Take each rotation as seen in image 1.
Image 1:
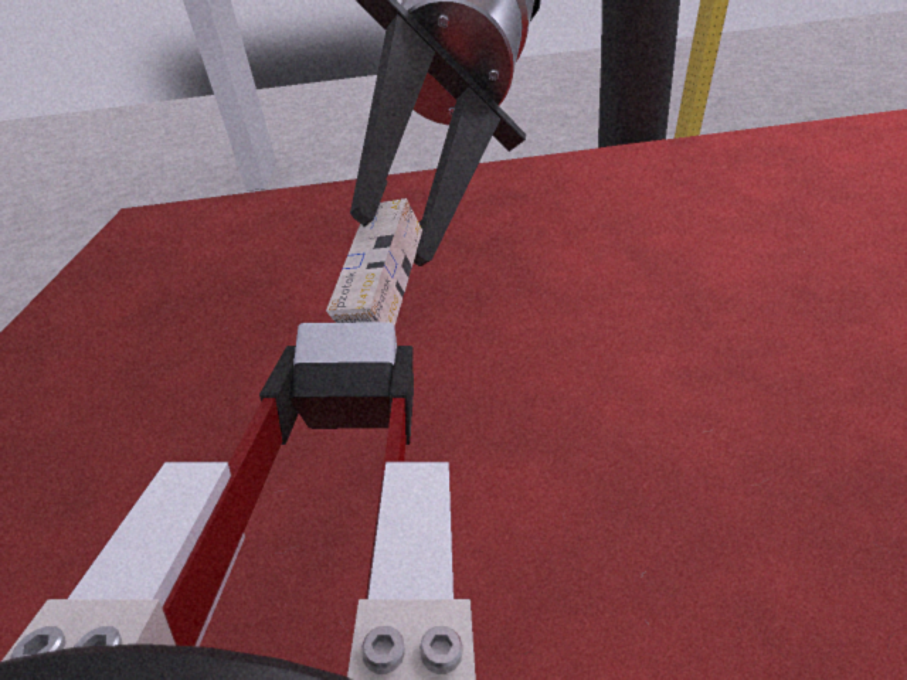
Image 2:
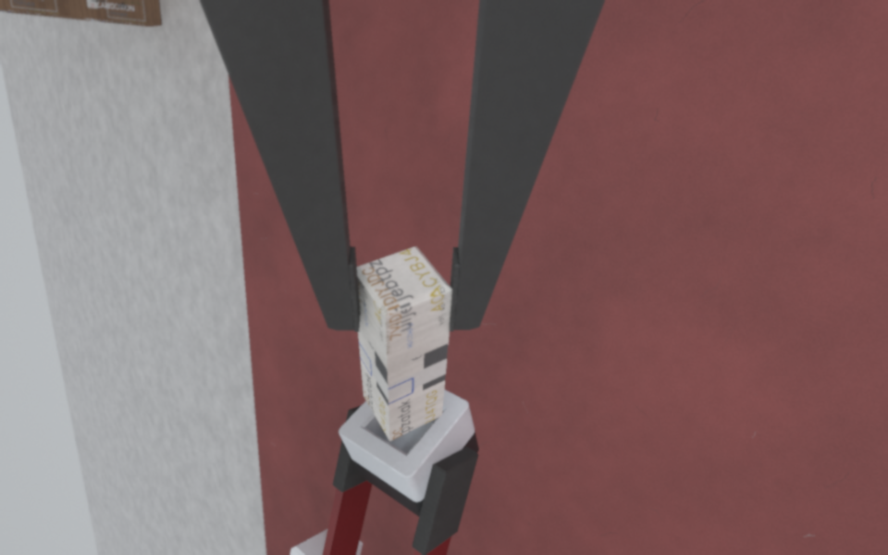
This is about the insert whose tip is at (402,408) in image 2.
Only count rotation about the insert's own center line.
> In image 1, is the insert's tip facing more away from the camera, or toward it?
Toward

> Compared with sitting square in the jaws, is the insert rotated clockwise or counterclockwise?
Clockwise
